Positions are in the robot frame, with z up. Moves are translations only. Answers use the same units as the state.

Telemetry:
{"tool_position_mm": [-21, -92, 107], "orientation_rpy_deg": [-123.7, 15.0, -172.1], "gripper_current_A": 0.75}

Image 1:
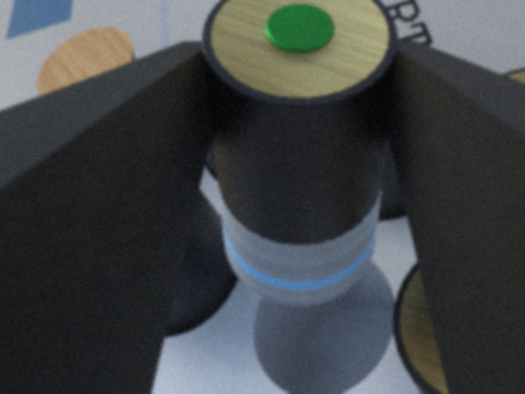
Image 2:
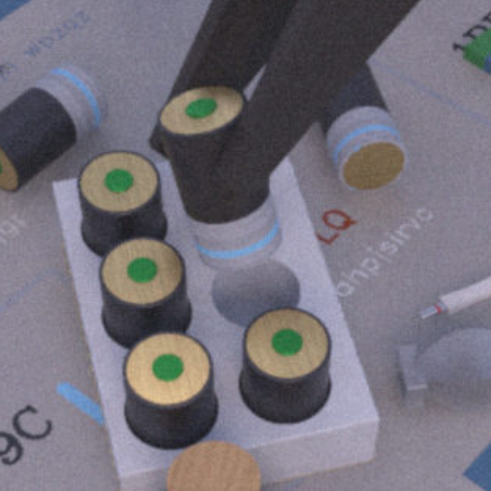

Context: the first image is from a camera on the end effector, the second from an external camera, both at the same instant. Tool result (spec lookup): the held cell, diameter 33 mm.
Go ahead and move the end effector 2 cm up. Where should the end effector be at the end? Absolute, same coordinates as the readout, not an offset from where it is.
[-21, -92, 127]
